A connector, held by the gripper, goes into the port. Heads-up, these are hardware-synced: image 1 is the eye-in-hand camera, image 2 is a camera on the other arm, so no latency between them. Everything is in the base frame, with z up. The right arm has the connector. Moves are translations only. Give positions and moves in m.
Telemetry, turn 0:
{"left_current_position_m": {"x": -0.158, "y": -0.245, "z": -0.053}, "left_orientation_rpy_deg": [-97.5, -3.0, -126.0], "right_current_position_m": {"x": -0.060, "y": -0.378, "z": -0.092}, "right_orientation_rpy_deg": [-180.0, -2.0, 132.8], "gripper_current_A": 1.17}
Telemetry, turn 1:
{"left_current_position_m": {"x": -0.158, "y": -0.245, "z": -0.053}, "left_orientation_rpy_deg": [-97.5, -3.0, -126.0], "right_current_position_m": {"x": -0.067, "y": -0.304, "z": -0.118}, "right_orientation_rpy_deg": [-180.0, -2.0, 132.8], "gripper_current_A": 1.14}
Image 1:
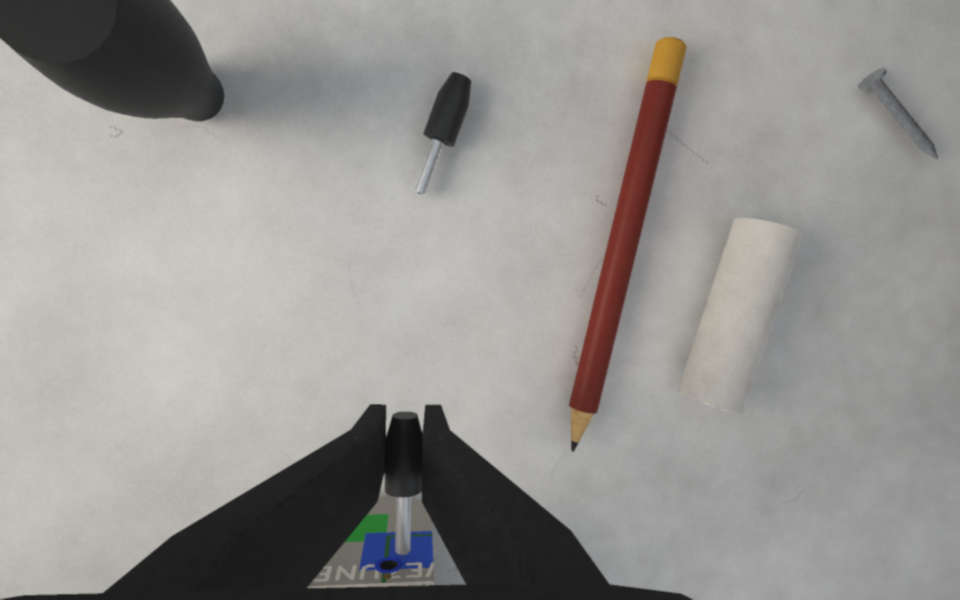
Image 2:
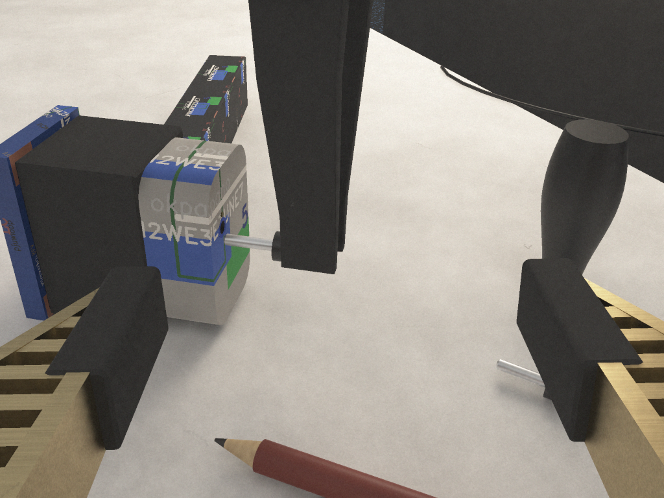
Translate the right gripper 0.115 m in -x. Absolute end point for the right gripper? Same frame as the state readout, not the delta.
{"x": -0.182, "y": -0.304, "z": -0.118}
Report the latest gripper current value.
1.14 A
